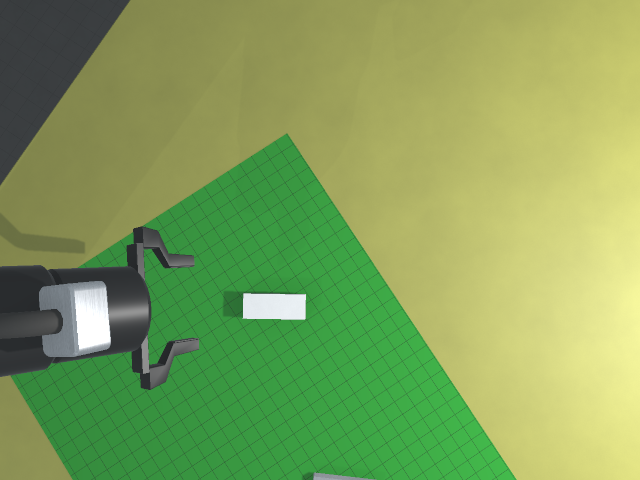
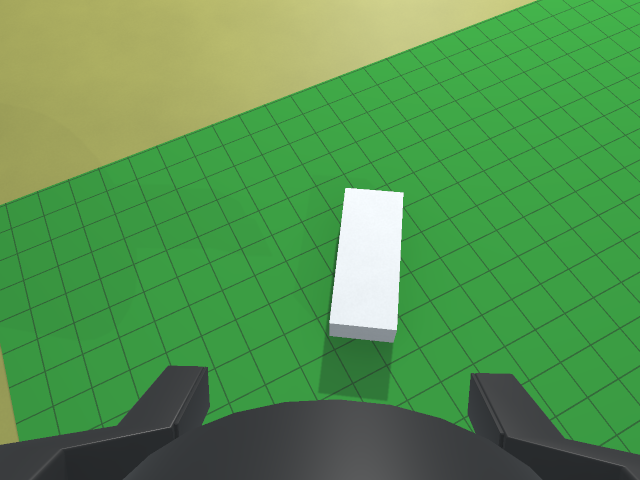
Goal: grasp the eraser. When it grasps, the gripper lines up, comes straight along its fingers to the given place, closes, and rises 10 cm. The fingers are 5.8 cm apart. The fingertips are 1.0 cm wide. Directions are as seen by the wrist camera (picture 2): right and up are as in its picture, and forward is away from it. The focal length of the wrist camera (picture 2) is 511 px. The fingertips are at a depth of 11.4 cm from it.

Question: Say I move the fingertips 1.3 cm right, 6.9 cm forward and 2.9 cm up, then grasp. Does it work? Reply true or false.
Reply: true
